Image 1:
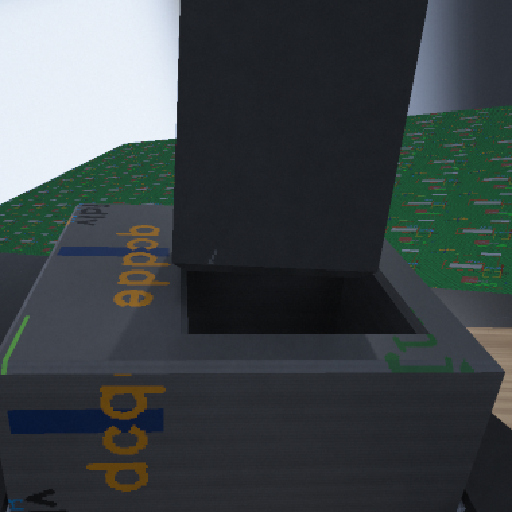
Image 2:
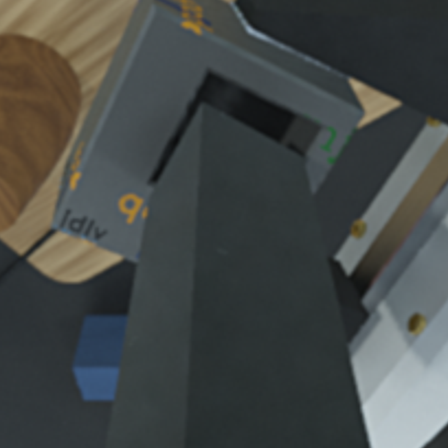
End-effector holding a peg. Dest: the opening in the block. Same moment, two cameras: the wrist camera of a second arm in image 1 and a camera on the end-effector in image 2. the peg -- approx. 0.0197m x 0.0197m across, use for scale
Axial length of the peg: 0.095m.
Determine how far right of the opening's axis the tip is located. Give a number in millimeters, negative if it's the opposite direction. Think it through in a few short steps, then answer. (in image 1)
Tip at [262, 244], opening at [284, 275]
Gap along the axis ≈ 3.5 mm
Pushed straight in, it lands at [260, 271]
Its miss has a component of 24.8 px left
Scale that way ≈ 8.68 px/mm
Offset = 24.8 / 8.68 = 2.9 mm
Answer: -2.9
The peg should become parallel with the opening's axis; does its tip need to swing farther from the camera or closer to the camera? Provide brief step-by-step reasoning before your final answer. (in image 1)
Tip at [262, 244]
20 mm back along its center line: [280, 55]
If it were straight, that would be at [279, 56]
The difference has a component of 1.1 px farther from the camera
At about 0.74 px/mm, that's 1.1 / 0.74 = 1.5 mm
Its rear end leans asin(1.5 / 20) = 4° that way, so its tip points closer to the camera
Answer: Farther
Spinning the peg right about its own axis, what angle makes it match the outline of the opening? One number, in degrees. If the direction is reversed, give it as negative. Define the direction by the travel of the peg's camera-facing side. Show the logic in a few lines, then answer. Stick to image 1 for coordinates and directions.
Across its tip, its midline runs from [186, 240] to [337, 247]
Matched to the opening, that would run from [186, 241] to [336, 246]
So it's rolled about 2° left
Answer: 2
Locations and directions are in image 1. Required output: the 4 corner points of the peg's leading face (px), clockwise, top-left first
[187, 218], [320, 224], [359, 277], [184, 270]
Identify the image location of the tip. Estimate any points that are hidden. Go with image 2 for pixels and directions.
[225, 175]
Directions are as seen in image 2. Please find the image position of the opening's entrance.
[235, 156]
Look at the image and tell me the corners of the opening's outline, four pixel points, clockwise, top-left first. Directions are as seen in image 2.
[208, 72], [323, 128], [260, 230], [151, 182]
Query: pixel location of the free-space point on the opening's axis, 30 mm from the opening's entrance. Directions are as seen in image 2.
[250, 240]
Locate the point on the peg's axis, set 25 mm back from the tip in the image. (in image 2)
[226, 239]
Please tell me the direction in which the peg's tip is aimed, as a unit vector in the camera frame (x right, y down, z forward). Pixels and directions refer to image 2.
[0.00, -0.54, 0.84]
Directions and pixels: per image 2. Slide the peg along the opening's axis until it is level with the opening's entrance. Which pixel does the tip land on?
[223, 166]
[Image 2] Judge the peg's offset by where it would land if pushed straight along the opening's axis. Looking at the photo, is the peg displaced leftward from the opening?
Yes
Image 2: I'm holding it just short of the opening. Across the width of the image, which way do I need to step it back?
To the right.
